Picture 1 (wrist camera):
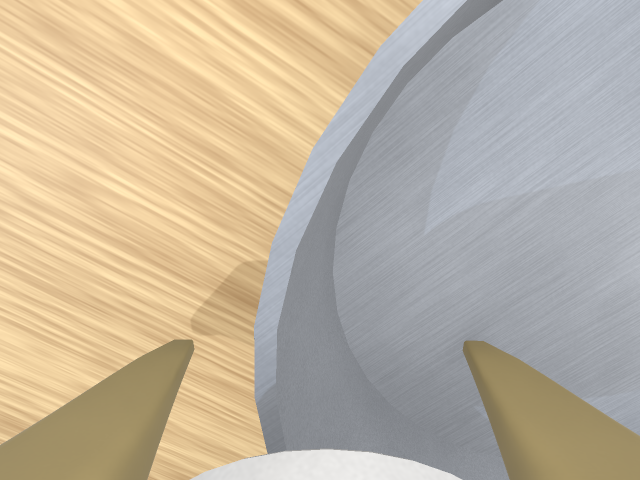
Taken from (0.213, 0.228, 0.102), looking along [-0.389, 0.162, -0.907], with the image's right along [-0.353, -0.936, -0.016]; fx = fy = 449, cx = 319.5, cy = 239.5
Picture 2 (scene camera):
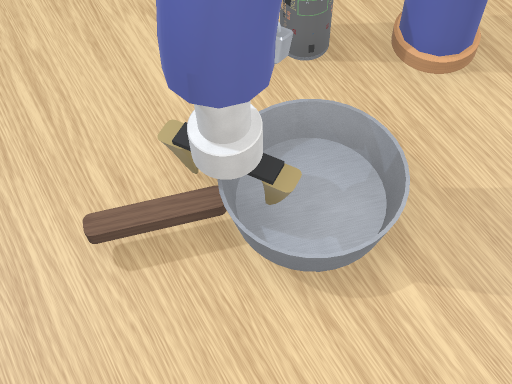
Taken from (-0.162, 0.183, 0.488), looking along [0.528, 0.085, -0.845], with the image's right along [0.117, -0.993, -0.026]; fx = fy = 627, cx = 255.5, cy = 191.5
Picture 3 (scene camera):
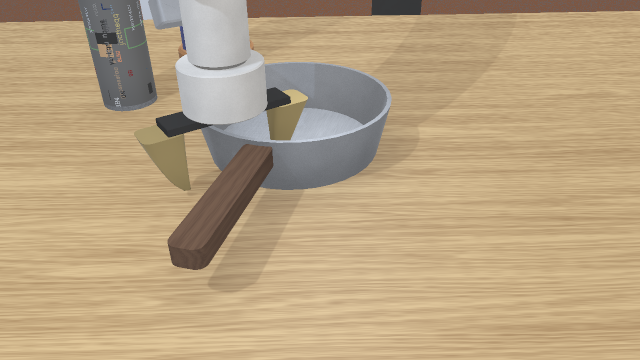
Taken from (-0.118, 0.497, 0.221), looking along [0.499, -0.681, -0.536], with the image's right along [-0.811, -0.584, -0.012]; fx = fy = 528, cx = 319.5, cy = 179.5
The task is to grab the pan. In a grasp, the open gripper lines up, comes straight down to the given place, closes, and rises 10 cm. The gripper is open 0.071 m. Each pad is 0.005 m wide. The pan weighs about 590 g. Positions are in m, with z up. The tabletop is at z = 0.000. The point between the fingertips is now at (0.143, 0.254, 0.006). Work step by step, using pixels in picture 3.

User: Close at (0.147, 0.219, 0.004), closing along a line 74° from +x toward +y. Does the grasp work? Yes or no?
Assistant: Open fingertips: (221, 169) and (294, 142)
Their height above the table: 0.004 m
Way in: a finger hits the pan at (212, 124).
Answer: No
